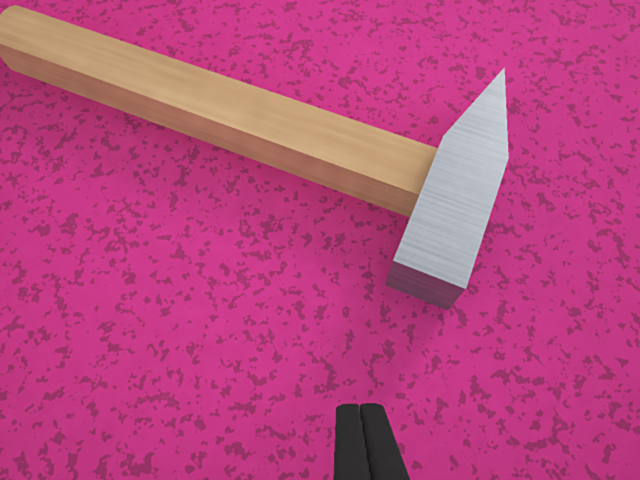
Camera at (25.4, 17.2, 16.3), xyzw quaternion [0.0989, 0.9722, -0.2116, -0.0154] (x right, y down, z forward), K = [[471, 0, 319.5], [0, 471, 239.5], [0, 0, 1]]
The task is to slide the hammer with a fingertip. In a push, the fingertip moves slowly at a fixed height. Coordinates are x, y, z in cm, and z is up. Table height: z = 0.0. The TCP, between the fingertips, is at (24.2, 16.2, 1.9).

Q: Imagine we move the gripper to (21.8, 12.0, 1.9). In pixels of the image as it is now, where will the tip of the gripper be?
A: (401, 261)

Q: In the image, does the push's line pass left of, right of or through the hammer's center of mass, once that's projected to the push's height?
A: Through it

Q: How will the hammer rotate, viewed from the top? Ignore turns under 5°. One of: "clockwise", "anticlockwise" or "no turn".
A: no turn

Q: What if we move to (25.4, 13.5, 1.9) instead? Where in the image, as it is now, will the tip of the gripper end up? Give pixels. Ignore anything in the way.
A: (302, 328)

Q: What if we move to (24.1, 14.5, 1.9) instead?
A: (351, 349)
